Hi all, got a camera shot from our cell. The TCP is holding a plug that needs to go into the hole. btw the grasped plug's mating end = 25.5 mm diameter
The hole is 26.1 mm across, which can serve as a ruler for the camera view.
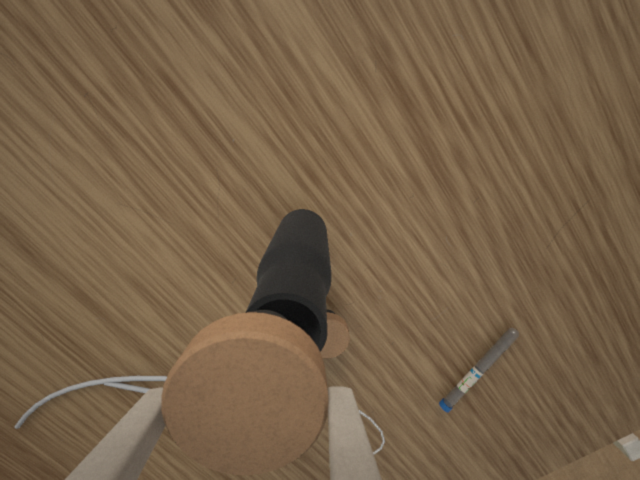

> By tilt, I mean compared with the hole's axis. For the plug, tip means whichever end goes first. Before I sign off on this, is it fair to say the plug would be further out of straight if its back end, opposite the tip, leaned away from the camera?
No

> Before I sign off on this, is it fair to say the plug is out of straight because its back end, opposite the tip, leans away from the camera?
No

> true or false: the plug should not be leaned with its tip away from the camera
true

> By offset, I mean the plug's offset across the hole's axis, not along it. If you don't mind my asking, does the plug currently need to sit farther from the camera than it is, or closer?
farther

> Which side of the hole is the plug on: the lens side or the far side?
the lens side

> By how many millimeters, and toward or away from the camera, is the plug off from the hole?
5.0 mm toward the camera.

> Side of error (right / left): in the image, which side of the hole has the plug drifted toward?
Left

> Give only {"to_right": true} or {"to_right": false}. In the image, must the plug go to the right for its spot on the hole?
{"to_right": true}
